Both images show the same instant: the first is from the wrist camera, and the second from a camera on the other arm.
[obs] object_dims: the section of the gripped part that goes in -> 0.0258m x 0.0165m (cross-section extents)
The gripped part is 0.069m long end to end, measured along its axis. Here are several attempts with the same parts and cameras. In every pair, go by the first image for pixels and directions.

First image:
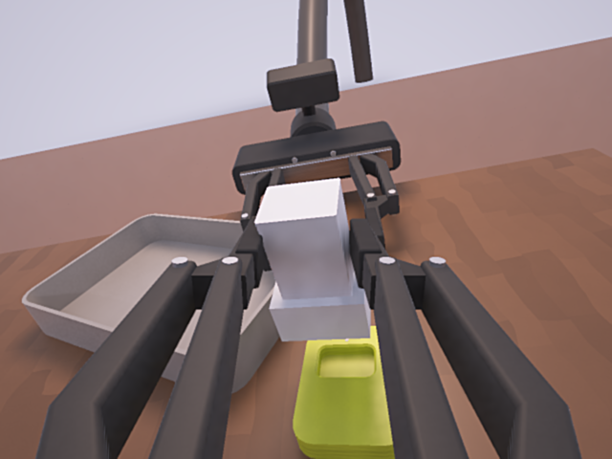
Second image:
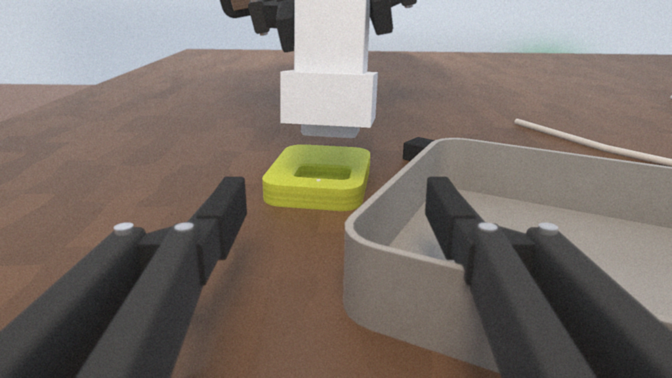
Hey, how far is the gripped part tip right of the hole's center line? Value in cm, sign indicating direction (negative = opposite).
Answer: -0.30
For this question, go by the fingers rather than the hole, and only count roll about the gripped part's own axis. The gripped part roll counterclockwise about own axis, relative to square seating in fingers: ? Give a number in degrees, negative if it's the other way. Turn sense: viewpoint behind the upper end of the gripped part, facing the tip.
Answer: -7
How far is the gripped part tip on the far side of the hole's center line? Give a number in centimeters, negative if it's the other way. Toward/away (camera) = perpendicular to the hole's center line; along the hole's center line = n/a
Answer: 0.72

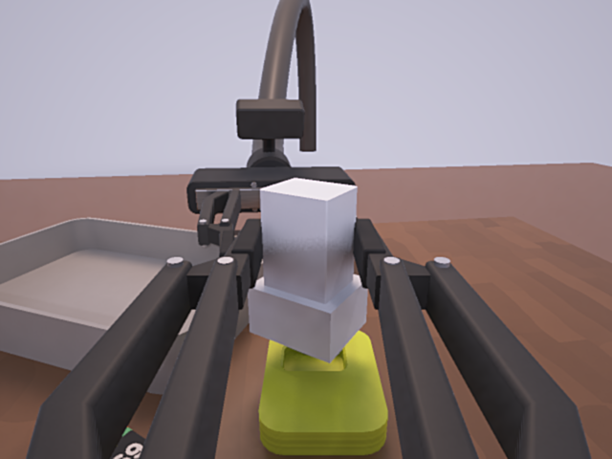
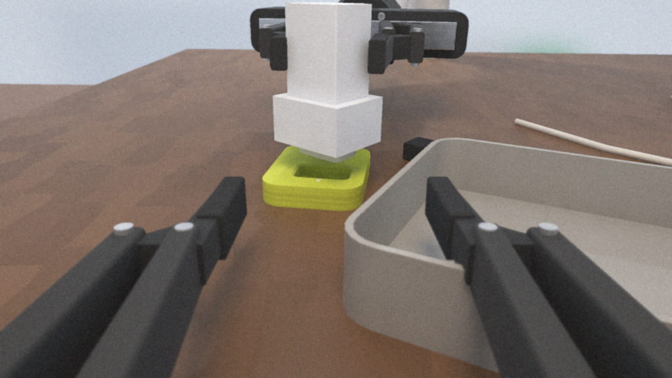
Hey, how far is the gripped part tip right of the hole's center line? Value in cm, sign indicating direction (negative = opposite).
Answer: -0.21
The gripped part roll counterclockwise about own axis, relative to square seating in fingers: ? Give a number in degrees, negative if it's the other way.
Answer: -32
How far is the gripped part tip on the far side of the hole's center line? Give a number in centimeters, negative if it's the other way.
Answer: -0.04

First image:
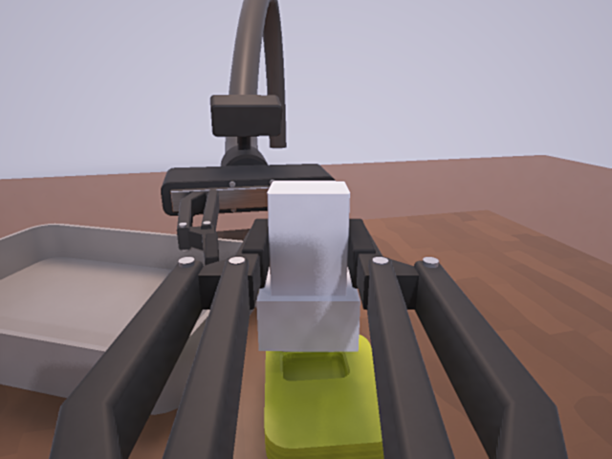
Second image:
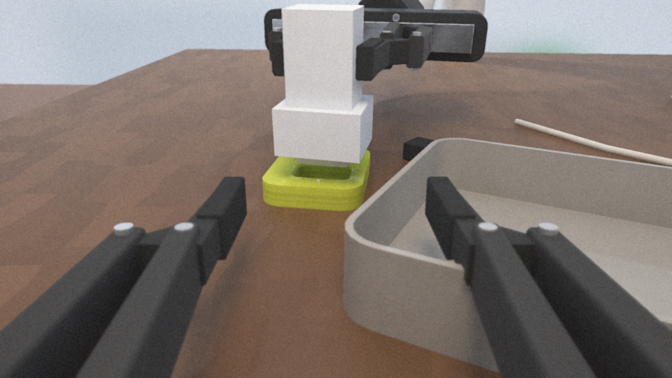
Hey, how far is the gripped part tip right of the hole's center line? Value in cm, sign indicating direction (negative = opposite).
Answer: -0.25
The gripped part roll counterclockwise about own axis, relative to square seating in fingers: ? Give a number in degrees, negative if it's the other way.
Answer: 0
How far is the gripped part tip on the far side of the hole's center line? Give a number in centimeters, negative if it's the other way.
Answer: 0.45
